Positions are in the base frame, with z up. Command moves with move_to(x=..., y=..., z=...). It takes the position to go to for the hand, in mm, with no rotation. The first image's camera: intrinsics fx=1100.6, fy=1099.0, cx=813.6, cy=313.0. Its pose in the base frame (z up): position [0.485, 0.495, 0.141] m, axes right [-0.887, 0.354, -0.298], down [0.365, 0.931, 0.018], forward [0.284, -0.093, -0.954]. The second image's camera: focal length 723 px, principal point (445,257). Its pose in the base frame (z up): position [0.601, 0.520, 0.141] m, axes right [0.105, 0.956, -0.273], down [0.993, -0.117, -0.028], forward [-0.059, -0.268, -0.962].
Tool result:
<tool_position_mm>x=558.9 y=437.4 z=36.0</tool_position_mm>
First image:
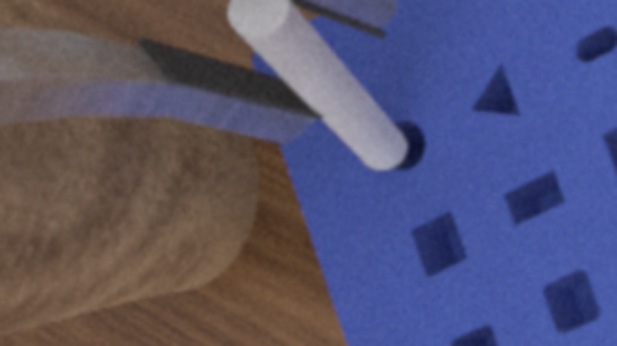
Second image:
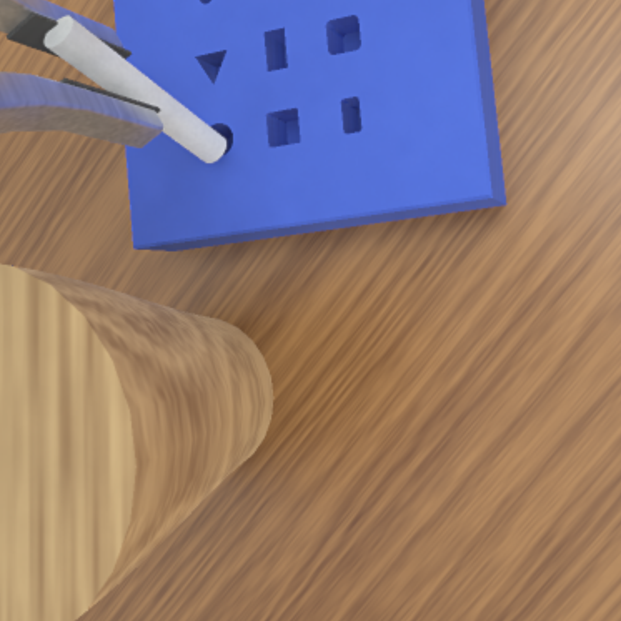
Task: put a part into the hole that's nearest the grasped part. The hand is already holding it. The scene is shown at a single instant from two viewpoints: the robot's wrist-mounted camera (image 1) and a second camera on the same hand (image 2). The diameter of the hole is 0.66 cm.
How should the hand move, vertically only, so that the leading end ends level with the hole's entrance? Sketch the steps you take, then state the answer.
Now at x=558.9 y=437.4 z=36.0
Move by x=0.0 y=0.0 z=-1.4
x: 558.9 + 0.0 = 558.9
y: 437.4 + 0.0 = 437.4
z: 36.0 - 1.4 = 34.6
So: move_to(x=558.9, y=437.4, z=34.6)
